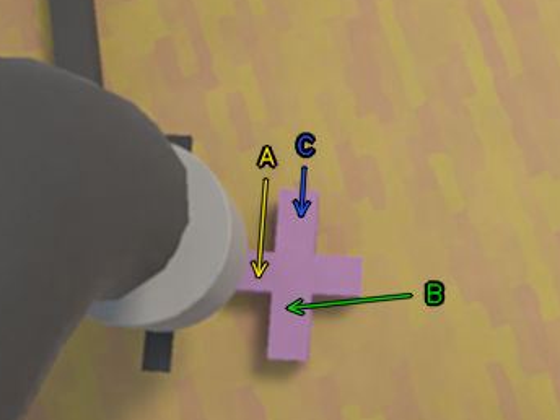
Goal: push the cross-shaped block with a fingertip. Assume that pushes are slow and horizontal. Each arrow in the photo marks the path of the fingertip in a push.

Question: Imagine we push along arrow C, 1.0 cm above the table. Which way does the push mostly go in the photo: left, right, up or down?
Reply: down

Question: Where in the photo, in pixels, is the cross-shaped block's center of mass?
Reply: (294, 275)

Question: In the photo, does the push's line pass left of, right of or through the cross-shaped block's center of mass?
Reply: Through it

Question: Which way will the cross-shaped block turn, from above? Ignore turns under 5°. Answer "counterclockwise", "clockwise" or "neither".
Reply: neither
